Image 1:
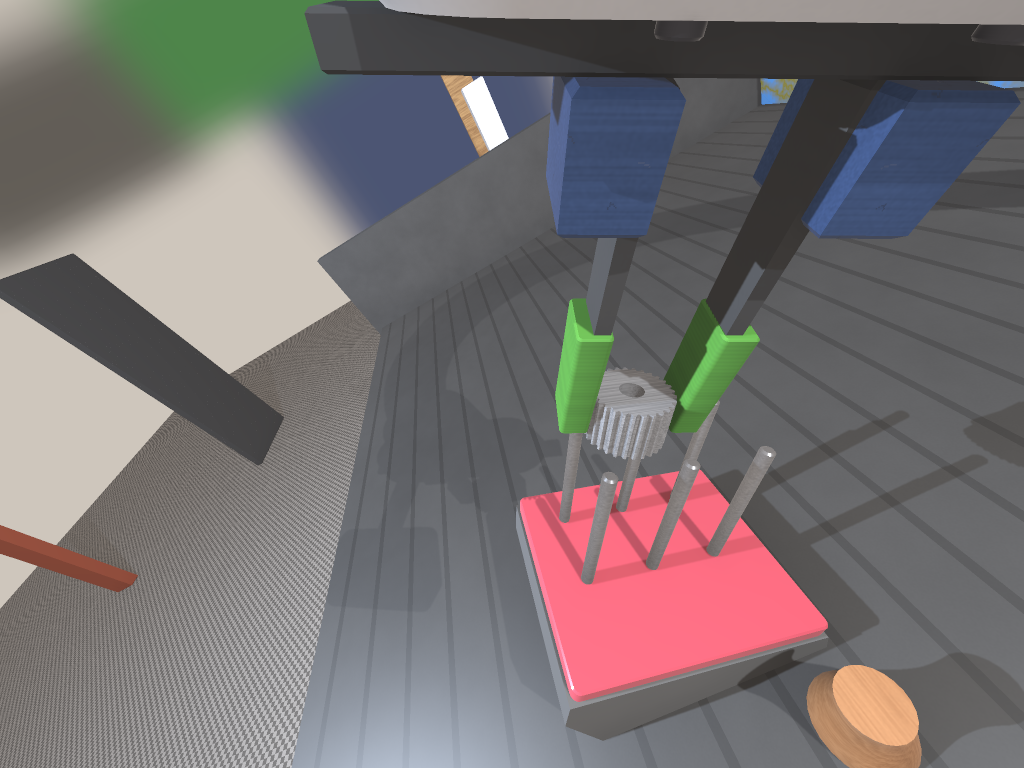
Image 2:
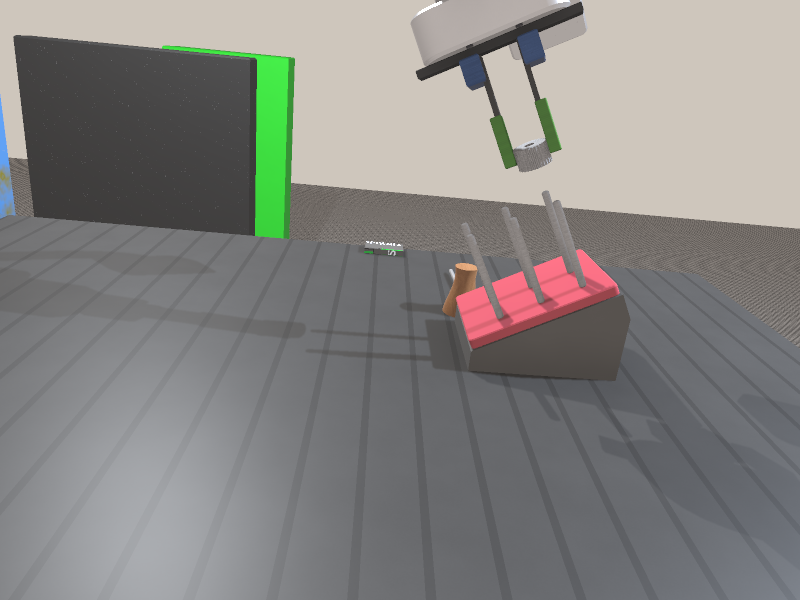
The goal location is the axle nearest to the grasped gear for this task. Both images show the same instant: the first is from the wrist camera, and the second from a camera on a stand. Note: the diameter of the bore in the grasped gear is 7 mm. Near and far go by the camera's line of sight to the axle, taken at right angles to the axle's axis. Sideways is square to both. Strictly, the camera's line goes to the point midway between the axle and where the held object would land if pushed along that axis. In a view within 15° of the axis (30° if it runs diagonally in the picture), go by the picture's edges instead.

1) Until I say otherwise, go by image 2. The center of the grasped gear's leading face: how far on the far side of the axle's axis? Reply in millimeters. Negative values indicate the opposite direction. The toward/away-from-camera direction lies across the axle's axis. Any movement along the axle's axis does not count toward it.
0.1
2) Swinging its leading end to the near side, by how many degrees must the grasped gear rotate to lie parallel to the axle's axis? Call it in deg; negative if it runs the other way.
0
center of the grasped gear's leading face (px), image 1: (622, 430)
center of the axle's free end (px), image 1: (610, 476)
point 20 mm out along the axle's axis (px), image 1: (621, 430)
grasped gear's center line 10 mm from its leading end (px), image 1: (628, 404)
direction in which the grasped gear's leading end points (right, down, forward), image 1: [0.00, 0.82, 0.57]
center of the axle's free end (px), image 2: (544, 191)
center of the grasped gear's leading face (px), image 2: (535, 165)
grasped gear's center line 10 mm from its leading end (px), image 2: (531, 151)
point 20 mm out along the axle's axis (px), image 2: (536, 165)
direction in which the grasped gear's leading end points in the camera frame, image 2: [0.37, 0.86, 0.35]
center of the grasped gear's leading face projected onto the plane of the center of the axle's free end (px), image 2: (544, 191)
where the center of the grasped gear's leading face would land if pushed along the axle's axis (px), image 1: (611, 476)
